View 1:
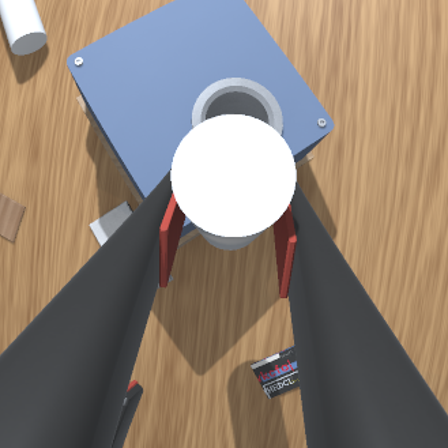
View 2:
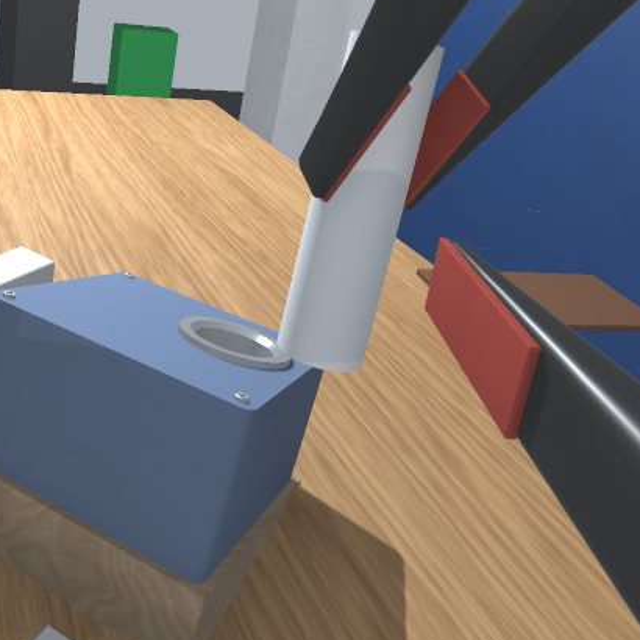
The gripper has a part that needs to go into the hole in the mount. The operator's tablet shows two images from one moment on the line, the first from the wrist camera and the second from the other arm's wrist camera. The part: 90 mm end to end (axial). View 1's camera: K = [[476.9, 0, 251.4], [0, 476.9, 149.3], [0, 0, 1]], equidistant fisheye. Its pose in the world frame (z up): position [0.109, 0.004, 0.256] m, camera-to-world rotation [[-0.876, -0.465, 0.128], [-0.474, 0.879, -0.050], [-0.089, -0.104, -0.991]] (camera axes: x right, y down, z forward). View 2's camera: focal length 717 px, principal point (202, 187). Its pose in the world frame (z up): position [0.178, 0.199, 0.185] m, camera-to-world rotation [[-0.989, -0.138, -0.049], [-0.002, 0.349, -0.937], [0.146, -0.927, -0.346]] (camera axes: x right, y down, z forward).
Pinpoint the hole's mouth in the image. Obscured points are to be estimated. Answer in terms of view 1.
(237, 119)

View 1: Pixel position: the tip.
(229, 217)

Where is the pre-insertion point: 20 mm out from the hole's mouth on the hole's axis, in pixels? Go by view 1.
(244, 103)

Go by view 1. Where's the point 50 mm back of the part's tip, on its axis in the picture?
(231, 200)

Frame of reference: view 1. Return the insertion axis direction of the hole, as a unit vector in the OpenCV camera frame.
[-0.16, 0.26, 0.95]

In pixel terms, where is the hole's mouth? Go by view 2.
(235, 338)

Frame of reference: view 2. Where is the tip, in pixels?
(319, 352)

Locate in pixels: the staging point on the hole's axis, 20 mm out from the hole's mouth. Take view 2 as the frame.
(251, 283)

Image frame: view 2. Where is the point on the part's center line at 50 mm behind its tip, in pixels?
(361, 184)

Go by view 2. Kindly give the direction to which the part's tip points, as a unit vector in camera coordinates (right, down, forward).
[-0.20, 0.97, 0.16]

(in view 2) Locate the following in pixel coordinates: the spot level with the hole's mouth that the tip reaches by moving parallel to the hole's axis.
(305, 397)

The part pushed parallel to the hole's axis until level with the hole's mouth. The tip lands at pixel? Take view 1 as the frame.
(226, 222)

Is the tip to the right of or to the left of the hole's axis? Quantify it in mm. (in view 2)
Right, 26.2 mm

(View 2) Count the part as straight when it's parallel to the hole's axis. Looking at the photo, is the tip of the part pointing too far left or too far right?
It's pointing too far right.

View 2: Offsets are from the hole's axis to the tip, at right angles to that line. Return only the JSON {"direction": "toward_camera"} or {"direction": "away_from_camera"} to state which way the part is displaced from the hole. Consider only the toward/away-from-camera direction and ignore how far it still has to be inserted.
{"direction": "toward_camera"}

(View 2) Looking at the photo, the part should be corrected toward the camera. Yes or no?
No

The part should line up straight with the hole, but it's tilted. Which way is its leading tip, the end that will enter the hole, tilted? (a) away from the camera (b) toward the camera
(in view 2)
a

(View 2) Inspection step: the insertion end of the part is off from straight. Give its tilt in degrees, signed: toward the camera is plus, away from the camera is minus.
-5°

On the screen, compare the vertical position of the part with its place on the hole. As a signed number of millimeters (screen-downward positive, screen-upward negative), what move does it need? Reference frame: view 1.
-44.7 mm

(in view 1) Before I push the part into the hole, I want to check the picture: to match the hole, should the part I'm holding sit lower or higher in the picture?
higher
